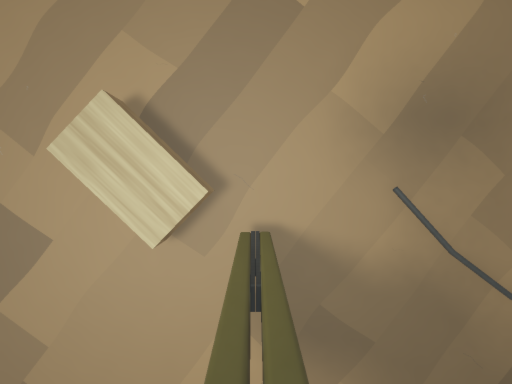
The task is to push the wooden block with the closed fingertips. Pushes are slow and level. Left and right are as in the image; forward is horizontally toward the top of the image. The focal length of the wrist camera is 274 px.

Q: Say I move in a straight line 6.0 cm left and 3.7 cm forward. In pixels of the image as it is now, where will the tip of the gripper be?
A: [150, 178]

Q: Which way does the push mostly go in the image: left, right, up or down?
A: left

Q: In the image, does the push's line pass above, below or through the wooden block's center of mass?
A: Through it

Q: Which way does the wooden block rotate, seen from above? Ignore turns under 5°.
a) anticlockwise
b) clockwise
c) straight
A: c
